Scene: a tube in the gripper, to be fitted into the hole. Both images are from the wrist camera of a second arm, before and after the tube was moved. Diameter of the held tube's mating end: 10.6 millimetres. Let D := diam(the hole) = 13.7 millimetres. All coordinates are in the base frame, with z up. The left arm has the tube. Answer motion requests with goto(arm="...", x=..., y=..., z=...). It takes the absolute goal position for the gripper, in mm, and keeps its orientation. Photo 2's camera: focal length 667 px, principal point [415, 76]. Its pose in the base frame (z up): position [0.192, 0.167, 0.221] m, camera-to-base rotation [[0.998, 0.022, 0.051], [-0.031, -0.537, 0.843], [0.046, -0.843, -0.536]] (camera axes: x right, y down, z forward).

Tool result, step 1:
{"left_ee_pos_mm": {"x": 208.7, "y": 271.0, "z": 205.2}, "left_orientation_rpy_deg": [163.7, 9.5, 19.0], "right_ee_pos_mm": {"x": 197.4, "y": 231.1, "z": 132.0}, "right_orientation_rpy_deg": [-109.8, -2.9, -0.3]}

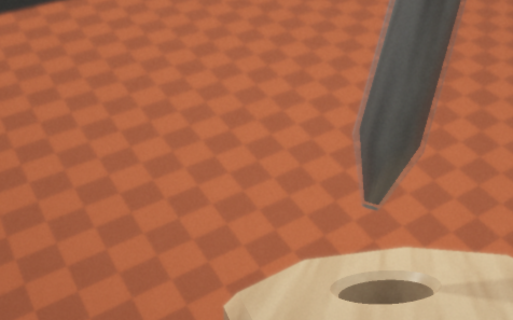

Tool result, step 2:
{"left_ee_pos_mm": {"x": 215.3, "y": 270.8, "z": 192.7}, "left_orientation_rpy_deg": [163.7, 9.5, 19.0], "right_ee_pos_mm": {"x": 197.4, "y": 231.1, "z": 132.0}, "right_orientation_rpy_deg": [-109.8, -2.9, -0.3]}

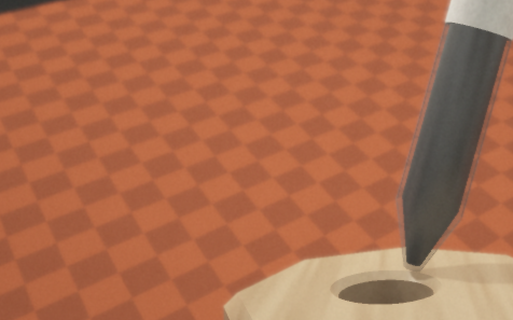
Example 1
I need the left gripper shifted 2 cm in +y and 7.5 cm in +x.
goto(arm="left", x=290.3, y=290.8, z=192.7)

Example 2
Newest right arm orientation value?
[-109.8, -2.9, -0.3]
